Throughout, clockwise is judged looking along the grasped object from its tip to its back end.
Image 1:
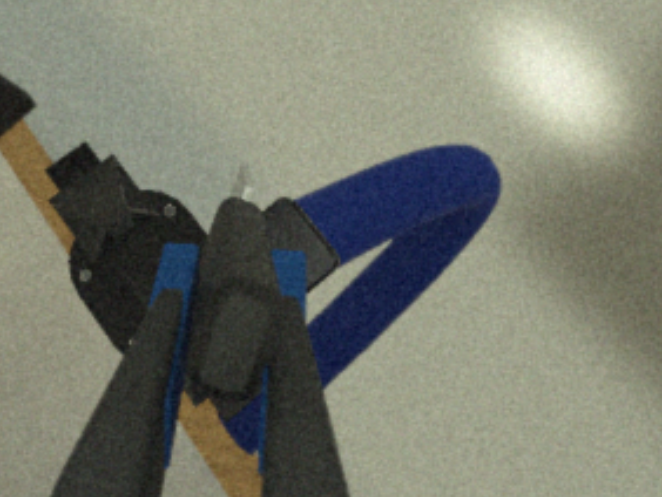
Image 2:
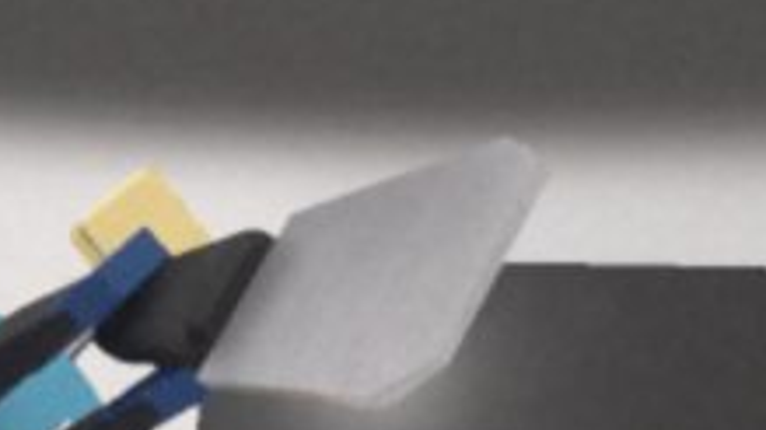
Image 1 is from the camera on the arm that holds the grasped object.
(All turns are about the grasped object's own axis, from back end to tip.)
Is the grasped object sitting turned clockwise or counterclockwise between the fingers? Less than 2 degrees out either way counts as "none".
Counterclockwise
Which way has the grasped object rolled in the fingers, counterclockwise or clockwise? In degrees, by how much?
Counterclockwise, 17 degrees
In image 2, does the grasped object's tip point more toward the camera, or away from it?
Toward
